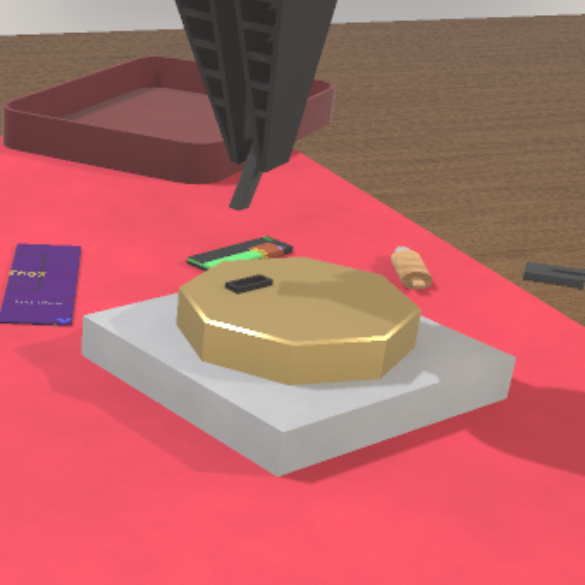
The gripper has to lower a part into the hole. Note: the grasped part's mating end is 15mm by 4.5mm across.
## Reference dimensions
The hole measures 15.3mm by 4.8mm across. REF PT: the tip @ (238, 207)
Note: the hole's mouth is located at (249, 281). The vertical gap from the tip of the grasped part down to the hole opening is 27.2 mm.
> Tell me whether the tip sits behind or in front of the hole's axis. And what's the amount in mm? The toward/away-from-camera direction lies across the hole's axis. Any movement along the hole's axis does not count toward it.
Behind, 4 mm

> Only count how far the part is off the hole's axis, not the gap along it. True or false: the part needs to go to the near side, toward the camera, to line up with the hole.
True

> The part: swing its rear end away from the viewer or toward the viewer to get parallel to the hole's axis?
Toward

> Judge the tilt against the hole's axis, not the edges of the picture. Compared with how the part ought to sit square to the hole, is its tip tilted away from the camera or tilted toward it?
Toward it

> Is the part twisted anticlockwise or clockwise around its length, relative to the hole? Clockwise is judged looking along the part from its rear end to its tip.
Anticlockwise

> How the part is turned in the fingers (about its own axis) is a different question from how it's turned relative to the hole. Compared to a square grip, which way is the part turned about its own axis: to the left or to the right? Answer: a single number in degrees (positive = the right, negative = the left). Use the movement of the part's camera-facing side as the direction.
+29.4

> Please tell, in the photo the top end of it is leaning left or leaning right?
right
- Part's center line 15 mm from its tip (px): (253, 169)
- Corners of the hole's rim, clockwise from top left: (230, 282), (260, 275), (268, 279), (238, 286)
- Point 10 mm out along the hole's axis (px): (251, 256)
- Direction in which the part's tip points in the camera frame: [-0.31, 0.85, 0.42]
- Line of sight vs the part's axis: 80.7°
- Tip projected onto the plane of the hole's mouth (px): (232, 276)
